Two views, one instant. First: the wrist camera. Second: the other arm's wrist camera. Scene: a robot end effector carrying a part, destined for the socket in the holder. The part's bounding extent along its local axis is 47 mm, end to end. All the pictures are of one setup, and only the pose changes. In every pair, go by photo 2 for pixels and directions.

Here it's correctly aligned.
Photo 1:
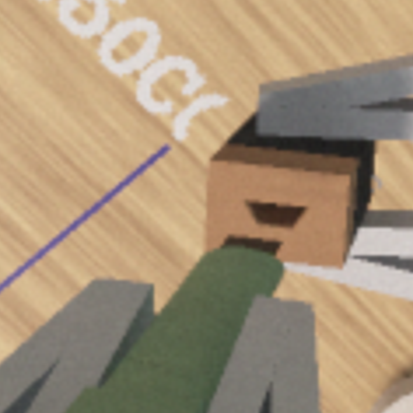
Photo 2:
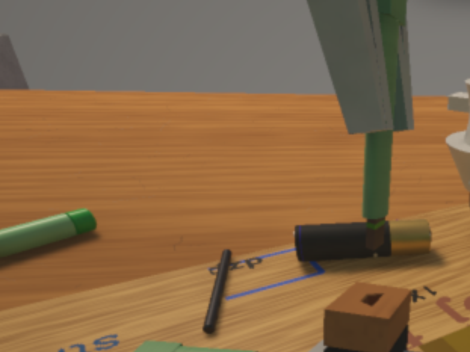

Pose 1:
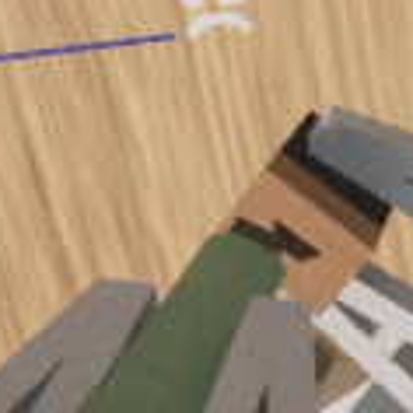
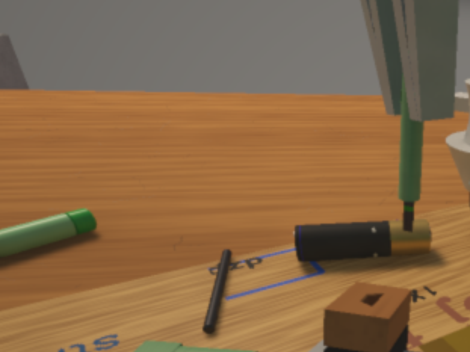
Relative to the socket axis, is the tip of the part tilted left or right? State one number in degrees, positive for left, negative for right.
-2
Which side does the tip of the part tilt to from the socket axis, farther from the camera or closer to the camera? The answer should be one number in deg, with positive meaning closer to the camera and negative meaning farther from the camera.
-1
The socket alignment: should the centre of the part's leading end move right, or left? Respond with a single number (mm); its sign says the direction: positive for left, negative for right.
5
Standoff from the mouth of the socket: 12 mm
